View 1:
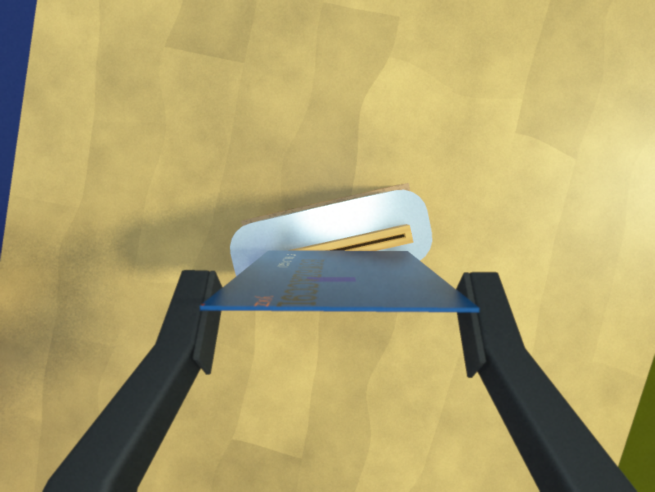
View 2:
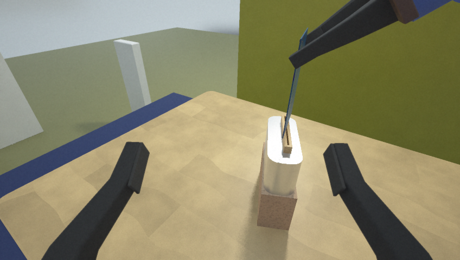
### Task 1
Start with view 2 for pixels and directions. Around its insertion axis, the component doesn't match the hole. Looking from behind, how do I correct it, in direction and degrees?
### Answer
Counter-clockwise by 13°
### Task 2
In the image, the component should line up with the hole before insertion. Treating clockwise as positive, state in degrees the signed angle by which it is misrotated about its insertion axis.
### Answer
+13°
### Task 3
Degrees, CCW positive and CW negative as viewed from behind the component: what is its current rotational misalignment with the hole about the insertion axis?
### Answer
-13°
